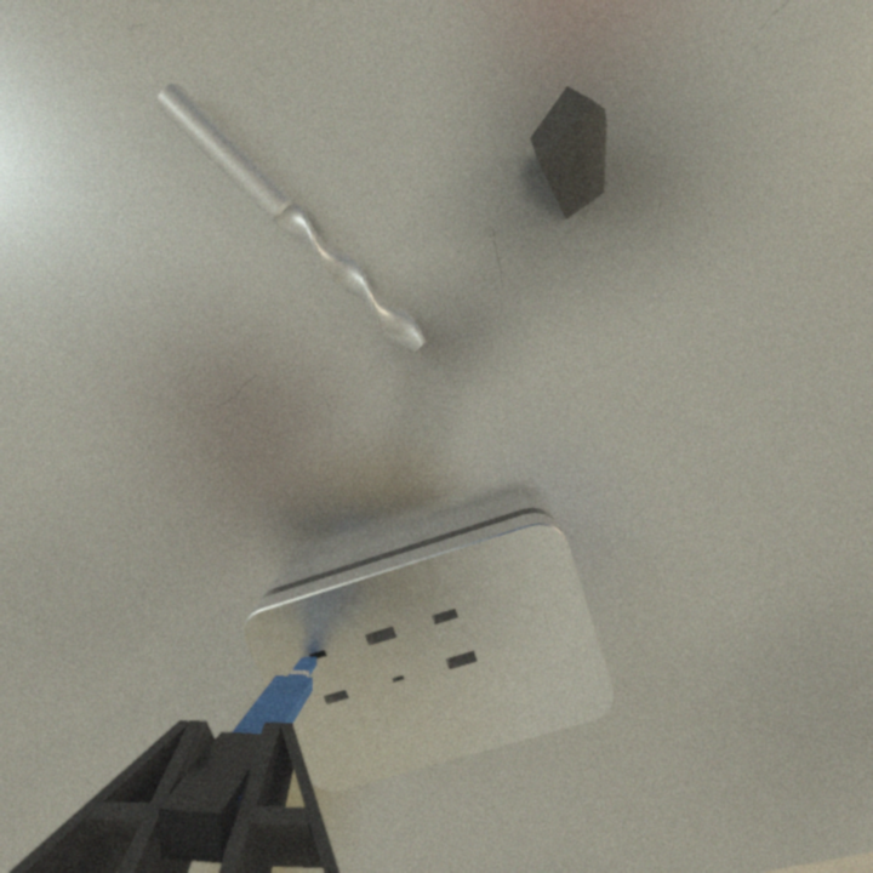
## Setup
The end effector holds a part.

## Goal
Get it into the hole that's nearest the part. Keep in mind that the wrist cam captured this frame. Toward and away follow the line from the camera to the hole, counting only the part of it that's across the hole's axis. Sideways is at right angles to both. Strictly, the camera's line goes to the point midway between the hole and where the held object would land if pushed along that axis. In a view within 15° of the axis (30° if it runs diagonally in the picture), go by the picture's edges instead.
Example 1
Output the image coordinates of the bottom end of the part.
(310, 659)
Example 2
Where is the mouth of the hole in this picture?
(318, 655)
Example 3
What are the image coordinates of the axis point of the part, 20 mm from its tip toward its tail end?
(274, 712)
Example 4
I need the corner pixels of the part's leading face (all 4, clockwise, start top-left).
(304, 656), (316, 657), (316, 662), (304, 661)
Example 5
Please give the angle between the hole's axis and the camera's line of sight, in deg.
37
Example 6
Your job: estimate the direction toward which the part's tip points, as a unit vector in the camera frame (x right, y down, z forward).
[0.07, -0.03, 1.00]
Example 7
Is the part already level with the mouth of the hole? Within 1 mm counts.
Yes
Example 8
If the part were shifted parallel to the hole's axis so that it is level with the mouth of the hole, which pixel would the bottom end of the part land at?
(311, 657)
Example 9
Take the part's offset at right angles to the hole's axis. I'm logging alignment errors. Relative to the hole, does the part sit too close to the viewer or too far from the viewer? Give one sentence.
It sits too far from the viewer.
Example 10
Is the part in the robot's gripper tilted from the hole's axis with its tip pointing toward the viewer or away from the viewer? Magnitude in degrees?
7° away
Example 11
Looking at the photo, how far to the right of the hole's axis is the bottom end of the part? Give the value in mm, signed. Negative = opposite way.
-1.2
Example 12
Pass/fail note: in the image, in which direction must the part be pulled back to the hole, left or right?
Right
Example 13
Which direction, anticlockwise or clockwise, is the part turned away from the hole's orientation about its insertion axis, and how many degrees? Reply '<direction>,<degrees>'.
clockwise,19
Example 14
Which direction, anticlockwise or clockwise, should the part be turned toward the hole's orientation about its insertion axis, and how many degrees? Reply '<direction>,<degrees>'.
anticlockwise,19
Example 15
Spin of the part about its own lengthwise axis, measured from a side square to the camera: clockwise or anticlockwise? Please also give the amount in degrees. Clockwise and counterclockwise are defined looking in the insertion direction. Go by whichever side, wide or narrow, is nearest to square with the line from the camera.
33° anticlockwise
